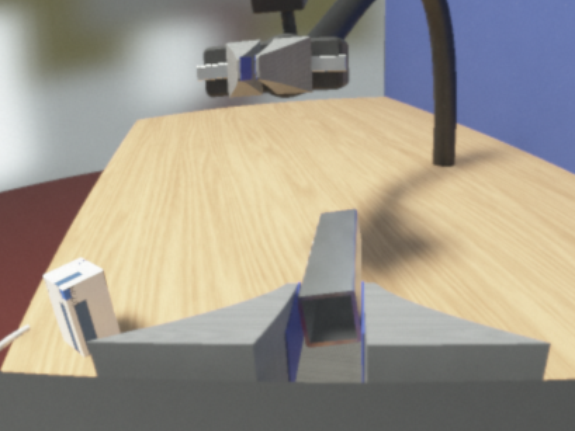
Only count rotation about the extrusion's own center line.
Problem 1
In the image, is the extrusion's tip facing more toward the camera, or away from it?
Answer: Away

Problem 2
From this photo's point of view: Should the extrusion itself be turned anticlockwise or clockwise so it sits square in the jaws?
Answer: Clockwise
